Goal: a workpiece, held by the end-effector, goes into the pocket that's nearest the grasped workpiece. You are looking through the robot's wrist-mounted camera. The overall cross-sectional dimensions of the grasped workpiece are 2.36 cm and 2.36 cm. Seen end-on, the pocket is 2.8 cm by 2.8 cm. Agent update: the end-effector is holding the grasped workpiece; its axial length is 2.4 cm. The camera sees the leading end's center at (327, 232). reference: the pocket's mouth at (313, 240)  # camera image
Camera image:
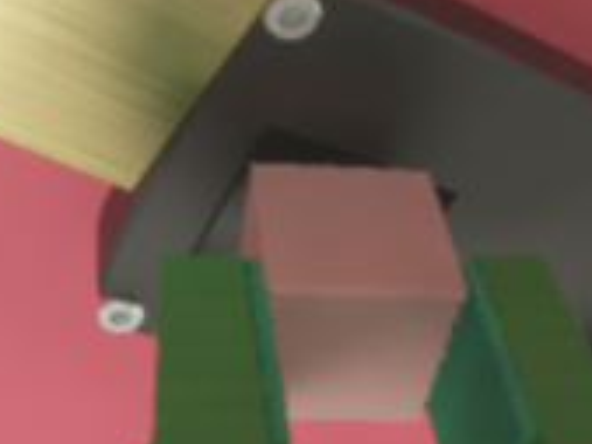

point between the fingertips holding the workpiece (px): (346, 321)
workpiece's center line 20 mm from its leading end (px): (347, 339)
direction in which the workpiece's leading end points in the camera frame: [0.04, -0.70, 0.71]
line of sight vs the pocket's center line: 44°
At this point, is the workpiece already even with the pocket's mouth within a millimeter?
no
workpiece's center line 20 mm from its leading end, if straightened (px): (354, 341)
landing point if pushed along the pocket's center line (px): (321, 211)
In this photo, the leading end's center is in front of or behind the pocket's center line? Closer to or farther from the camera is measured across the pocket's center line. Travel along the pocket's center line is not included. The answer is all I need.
in front
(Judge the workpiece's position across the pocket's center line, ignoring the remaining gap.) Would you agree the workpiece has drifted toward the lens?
Yes
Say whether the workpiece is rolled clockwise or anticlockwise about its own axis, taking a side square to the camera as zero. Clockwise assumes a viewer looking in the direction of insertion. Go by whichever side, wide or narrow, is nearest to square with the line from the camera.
clockwise
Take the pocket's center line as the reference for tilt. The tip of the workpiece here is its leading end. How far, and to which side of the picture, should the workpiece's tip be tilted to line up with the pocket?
2° to the left
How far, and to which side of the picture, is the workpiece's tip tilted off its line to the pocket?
2° to the right
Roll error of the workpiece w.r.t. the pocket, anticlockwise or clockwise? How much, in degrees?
anticlockwise, 21°
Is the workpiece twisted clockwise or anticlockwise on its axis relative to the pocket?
anticlockwise
